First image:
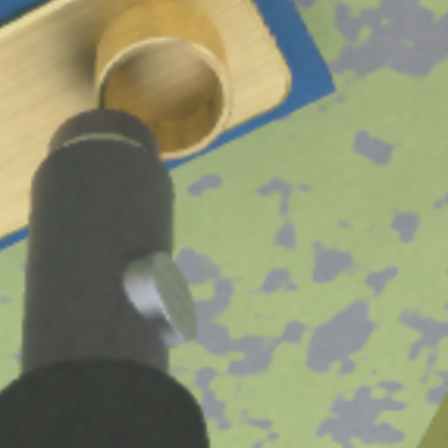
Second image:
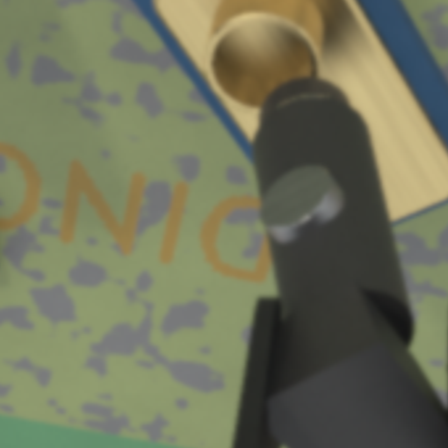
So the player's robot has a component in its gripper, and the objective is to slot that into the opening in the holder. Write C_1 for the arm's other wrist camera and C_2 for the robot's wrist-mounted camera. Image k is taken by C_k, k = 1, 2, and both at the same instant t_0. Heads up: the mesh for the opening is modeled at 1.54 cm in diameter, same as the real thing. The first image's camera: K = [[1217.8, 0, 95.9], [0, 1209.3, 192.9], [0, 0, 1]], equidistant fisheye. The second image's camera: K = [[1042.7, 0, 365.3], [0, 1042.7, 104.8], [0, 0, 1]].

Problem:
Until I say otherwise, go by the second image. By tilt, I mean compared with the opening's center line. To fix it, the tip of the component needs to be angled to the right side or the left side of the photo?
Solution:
It needs to be angled to the right side.
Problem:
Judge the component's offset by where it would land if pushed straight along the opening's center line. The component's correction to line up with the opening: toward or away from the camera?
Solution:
Toward
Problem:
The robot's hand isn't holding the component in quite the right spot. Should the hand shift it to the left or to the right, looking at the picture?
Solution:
It should shift it to the left.
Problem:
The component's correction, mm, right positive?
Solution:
-7.6 mm
